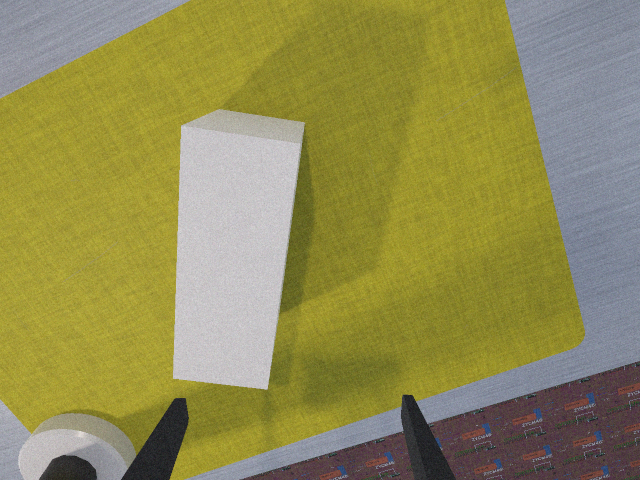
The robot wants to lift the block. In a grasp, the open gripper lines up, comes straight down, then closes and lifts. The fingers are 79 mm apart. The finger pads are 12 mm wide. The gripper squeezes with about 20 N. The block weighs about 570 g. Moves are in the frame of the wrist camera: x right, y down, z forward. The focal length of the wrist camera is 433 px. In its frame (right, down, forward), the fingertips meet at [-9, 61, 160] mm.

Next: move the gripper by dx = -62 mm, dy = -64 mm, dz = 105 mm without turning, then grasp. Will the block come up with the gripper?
No.

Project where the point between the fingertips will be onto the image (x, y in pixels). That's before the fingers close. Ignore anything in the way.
[203, 236]

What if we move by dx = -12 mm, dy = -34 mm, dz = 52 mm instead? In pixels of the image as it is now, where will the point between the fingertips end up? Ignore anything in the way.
[276, 296]

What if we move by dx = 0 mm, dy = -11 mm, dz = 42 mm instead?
[299, 347]

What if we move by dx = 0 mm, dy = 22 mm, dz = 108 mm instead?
[304, 374]

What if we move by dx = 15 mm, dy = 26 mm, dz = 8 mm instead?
[333, 465]
